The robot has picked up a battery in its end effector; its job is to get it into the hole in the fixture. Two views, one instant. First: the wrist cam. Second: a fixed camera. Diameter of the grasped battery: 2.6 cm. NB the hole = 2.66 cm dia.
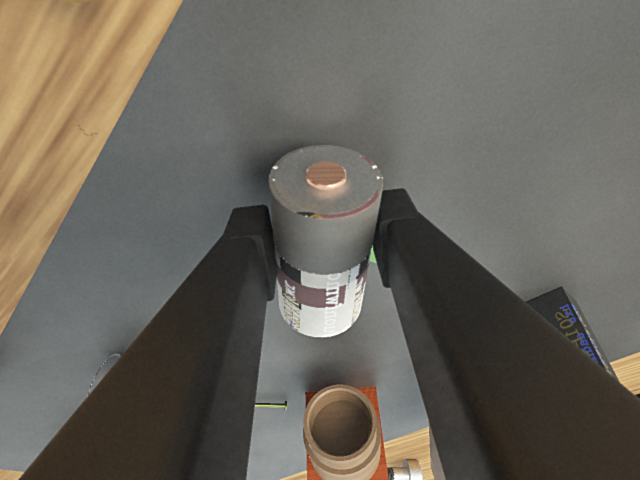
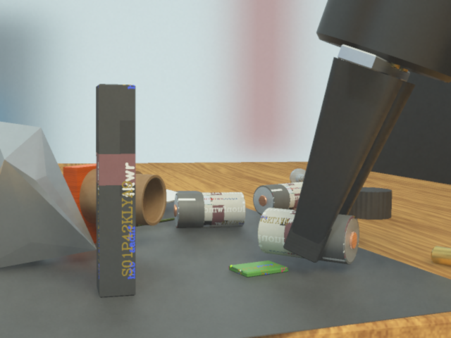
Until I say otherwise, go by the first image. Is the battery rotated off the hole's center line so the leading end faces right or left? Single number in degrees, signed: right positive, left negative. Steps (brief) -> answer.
Leading end at (320, 300)
50 mm back along its center line: (326, 177)
If it were straight, that would be at (298, 179)
The difference has a component of 27.7 px right
At about 4.41 px/mm, that's 27.7 / 4.41 = 6.3 mm
Its rear end leans asin(6.3 / 50) = 7° that way, so its leading end points left
Answer: -7

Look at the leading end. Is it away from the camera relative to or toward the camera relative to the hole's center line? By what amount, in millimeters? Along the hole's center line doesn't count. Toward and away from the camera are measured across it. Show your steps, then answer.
The first image: leading end at (320, 300), hole at (339, 420)
The second image: leading end at (267, 230), hole at (154, 200)
Let g be the gap along the axis, d the offset away from the first image's camera, and s the offset to the right in the first image
s ≈ 0.9 mm
In the first image it looks 35.1 mm out along the axis: 0.31 g + 0.95 d - 0.01 s = 35.1
In the second image it looks 65.4 mm out along the axis: 0.87 g + 0.13 d - 0.47 s = 65.4
Solving: g = 73.7 mm, d = 12.9 mm
Answer: 12.9 mm away
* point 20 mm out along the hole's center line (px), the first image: (336, 403)
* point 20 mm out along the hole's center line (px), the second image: (183, 202)
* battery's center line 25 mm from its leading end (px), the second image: (308, 235)
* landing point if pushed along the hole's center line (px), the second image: (155, 220)
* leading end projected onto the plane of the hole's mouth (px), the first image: (336, 390)
